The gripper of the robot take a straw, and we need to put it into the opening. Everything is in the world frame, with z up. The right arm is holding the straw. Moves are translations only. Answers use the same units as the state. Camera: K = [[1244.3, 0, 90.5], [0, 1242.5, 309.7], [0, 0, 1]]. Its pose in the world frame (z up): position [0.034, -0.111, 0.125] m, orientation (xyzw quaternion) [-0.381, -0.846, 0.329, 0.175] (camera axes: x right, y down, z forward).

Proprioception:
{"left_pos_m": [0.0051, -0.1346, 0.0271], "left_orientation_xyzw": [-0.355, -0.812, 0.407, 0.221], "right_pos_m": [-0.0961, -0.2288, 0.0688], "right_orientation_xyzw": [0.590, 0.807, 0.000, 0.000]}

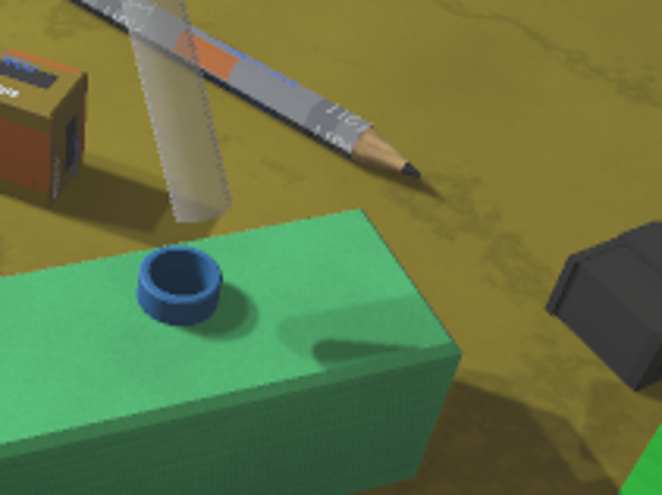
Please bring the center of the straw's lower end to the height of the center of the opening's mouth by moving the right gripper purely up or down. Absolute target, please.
[-0.0961, -0.2288, 0.0548]
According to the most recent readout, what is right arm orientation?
[0.590, 0.807, 0.000, 0.000]
